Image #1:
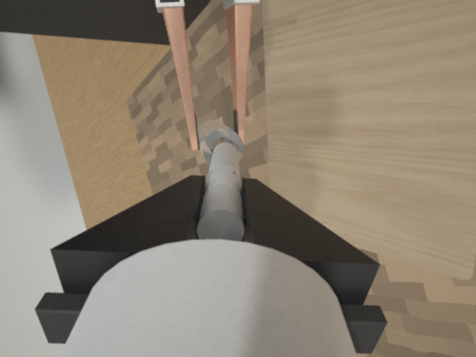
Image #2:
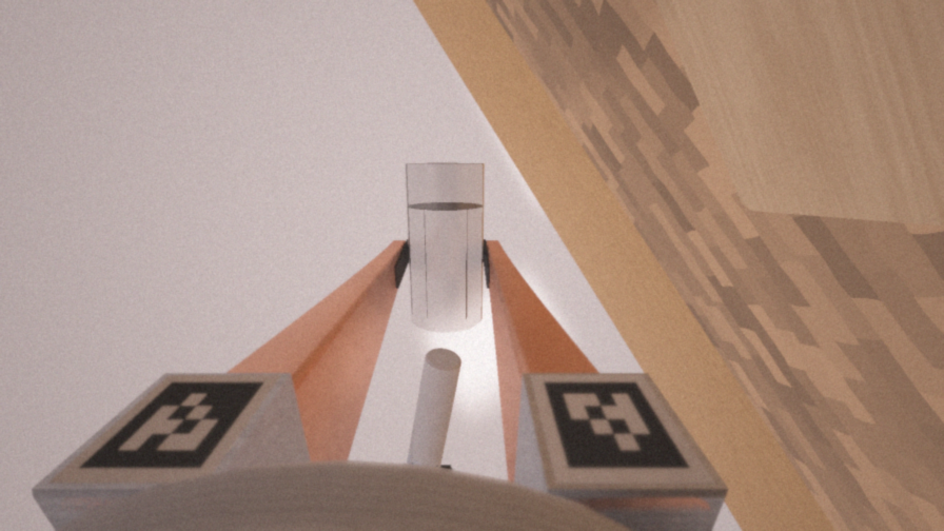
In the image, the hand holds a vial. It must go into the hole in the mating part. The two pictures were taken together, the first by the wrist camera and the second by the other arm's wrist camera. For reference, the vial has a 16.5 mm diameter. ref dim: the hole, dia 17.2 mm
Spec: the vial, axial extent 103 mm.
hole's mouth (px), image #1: (223, 149)
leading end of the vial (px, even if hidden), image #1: (225, 154)
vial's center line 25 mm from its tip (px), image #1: (224, 165)
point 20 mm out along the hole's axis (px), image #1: (227, 154)
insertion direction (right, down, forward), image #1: [-0.20, -0.27, 0.94]
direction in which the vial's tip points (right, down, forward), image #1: [-0.02, -0.33, 0.94]
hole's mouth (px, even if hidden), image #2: (447, 317)
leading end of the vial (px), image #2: (443, 357)
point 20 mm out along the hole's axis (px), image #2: (447, 359)
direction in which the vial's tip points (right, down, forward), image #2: [0.18, -0.94, -0.28]
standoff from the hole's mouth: 0.0188 m
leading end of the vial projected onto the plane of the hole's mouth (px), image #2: (443, 317)
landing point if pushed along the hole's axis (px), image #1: (221, 149)
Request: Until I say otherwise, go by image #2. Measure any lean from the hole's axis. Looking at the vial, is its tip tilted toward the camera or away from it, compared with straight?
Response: toward
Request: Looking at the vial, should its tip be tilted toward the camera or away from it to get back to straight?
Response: away
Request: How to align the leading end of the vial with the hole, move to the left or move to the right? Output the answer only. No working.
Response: right
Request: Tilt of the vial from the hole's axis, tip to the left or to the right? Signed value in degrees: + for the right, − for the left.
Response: 10.2
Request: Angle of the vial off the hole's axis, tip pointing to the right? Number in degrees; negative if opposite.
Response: 10.2
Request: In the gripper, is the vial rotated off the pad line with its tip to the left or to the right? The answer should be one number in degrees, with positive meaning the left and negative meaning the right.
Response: 0.0
